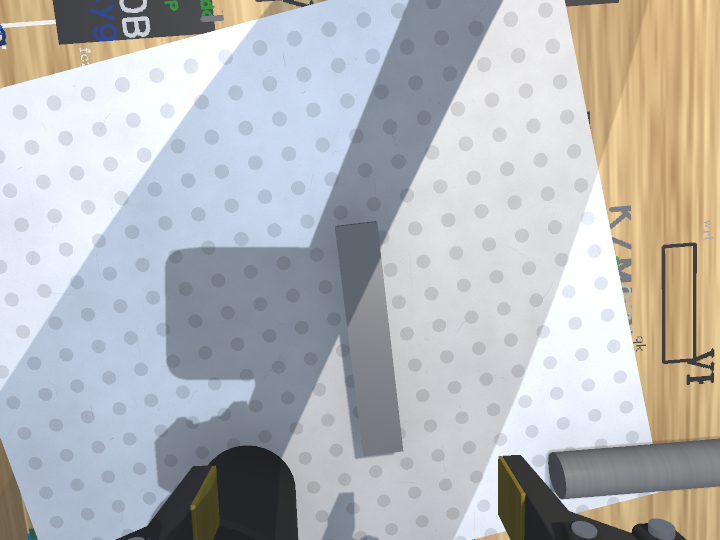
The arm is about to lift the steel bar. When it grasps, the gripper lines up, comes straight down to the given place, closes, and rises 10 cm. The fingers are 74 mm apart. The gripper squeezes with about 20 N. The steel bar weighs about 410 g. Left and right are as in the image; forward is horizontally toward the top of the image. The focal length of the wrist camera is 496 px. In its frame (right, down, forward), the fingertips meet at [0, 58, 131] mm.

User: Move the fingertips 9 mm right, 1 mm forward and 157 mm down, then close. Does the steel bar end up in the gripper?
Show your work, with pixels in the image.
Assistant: Open fingertips: [305, 339] and [433, 335]
Their height above the table: 6 mm
Way in: clear.
The fingers overlap it by 11 mm from their tips.
Width at the pads: 24 mm
Once gripped, the pads press on it head-on.
Weight: about 410 g
Center of mass: [369, 338], 1 mm horizontally from the middle of where it's gripped
The pads can hold that.
Answer: Yes

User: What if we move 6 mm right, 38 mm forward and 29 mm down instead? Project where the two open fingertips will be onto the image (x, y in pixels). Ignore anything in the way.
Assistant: [258, 326] and [493, 319]
